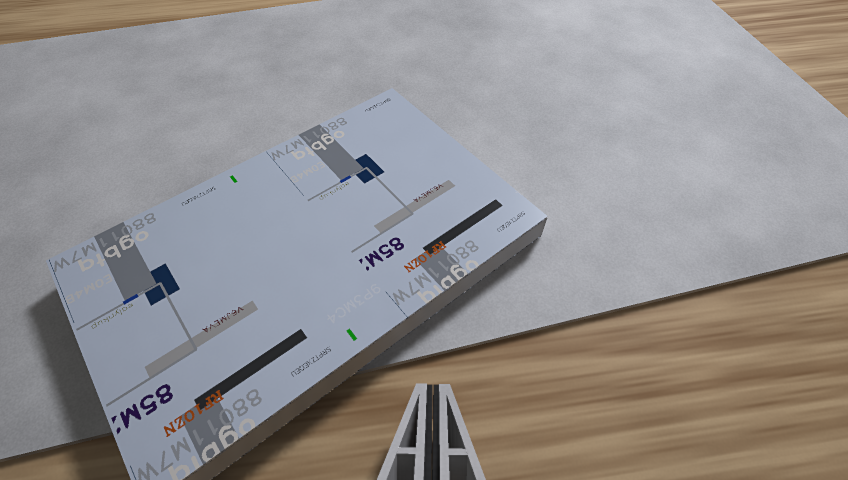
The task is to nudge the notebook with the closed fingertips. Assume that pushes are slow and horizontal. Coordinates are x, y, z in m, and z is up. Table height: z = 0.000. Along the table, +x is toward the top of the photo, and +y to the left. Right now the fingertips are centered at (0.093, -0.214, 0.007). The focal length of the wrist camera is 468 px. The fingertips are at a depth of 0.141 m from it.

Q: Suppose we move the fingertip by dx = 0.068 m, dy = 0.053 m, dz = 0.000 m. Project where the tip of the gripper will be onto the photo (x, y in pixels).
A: (294, 226)

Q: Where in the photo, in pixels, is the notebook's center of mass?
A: (307, 247)

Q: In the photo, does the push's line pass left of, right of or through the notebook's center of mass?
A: Through it

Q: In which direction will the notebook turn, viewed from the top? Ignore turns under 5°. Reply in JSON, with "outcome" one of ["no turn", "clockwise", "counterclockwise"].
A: {"outcome": "no turn"}

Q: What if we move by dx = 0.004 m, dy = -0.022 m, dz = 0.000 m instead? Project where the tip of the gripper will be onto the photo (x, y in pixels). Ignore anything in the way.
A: (503, 392)

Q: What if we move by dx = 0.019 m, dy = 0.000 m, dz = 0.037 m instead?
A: (432, 291)

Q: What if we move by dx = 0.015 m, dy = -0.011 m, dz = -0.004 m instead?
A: (465, 361)
